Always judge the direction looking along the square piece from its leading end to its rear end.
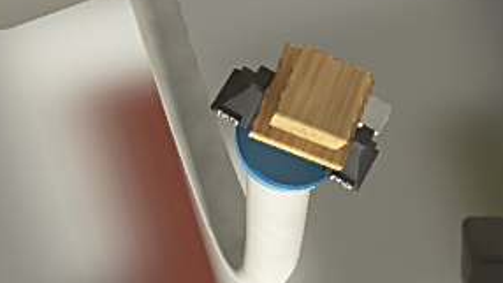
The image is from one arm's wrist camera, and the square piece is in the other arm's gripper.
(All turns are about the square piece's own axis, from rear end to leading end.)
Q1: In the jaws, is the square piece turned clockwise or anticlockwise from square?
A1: anticlockwise

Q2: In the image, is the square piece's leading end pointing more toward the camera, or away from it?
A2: toward
